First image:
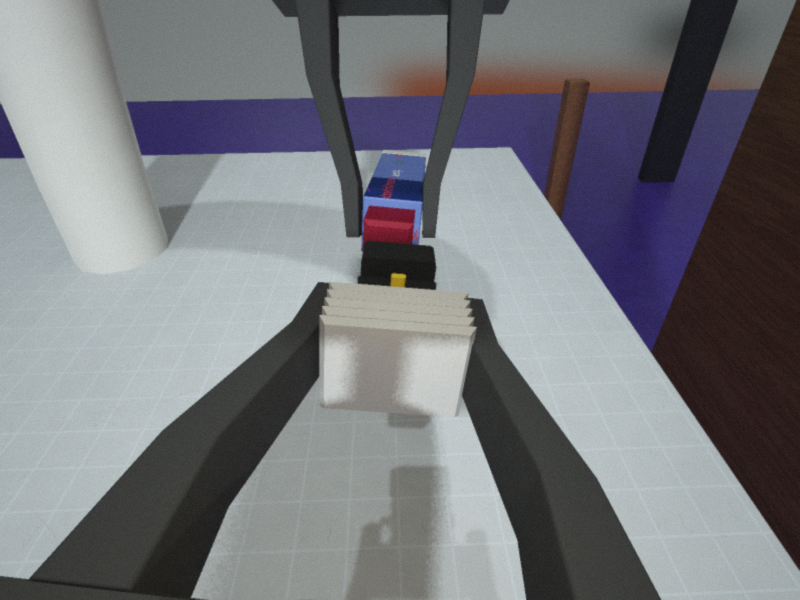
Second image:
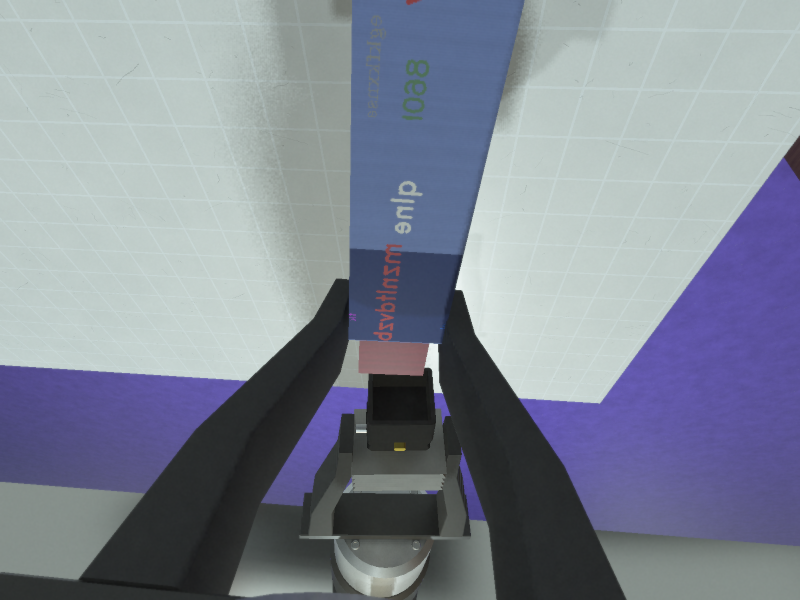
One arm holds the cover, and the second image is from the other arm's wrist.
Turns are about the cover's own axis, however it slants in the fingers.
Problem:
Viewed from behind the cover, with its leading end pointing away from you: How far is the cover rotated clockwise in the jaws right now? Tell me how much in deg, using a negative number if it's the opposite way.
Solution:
0
